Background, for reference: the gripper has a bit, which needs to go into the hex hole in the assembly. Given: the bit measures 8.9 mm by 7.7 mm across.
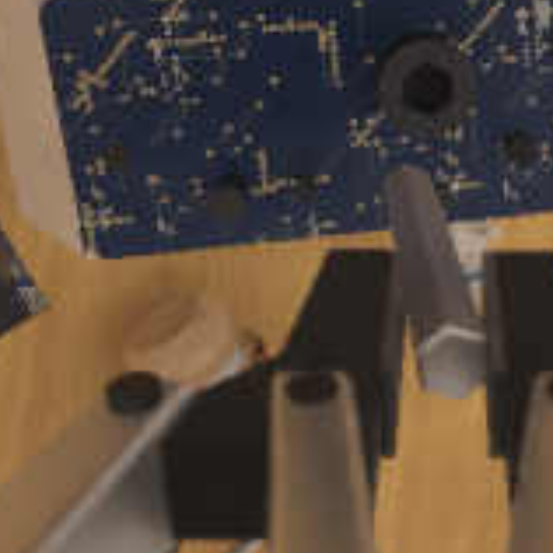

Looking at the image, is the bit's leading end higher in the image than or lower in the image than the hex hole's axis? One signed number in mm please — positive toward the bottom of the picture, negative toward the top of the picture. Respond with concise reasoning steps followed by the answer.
Tip at (407, 187), hex hole at (428, 89)
Gap along the axis ≈ 16.1 mm
Pushed straight in, it lands at (400, 161)
Its miss has a component of 70.9 px toward the bottom of the picture
Scale that way ≈ 5.4 px/mm
Offset = 70.9 / 5.4 = 13.1 mm
Final answer: 13.1
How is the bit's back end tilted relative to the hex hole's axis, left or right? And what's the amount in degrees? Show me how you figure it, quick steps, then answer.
Tip at (407, 187)
50 mm back along its center line: (441, 315)
If it were straight, that would be at (441, 315)
The difference has a component of 0.0 px right
At about 8.64 px/mm, that's 0.0 / 8.64 = 0.0 mm
Its back end leans asin(0.0 / 50) = 0° that way
Final answer: 0 degrees
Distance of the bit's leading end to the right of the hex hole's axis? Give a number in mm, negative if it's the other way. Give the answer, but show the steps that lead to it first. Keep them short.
Tip at (407, 187), hex hole at (428, 89)
Gap along the axis ≈ 16.1 mm
Pushed straight in, it lands at (400, 161)
Its miss has a component of 28.6 px left
Scale that way ≈ 5.53 px/mm
Offset = 28.6 / 5.53 = 5.2 mm
Final answer: -5.2
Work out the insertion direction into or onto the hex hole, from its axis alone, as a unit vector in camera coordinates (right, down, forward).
[-0.13, -0.30, 0.95]
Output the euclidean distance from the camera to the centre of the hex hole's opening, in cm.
16.8 cm
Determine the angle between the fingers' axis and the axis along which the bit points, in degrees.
8 degrees
